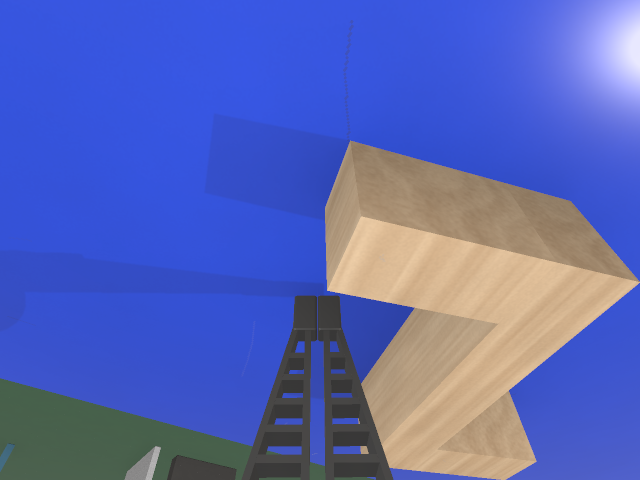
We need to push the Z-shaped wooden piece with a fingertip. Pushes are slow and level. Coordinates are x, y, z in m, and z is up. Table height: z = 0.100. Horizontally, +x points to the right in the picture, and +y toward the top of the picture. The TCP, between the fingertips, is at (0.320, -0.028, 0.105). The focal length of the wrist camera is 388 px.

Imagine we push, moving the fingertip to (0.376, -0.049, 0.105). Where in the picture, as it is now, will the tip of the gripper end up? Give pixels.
(455, 334)

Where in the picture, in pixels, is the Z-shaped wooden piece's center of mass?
(448, 355)

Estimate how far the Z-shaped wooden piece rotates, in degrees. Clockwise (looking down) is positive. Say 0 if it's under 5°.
0
